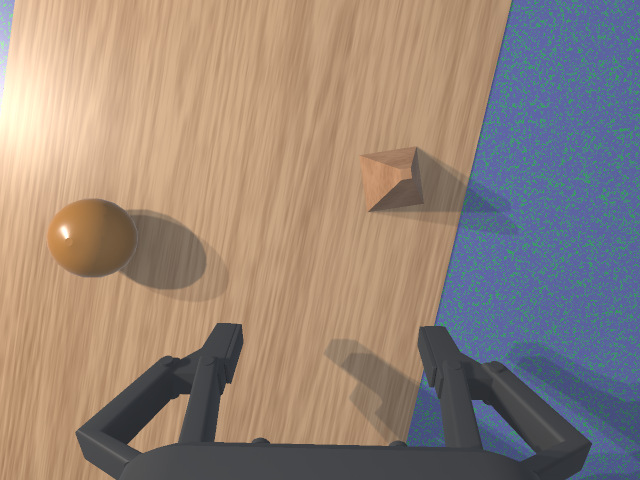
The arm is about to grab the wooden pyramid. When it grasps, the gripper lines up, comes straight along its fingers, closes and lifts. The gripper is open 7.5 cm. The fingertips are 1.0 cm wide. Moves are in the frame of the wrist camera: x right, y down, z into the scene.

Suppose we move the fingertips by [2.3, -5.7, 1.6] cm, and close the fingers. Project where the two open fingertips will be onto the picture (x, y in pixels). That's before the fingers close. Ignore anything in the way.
[298, 203] and [459, 204]

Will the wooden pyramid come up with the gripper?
No
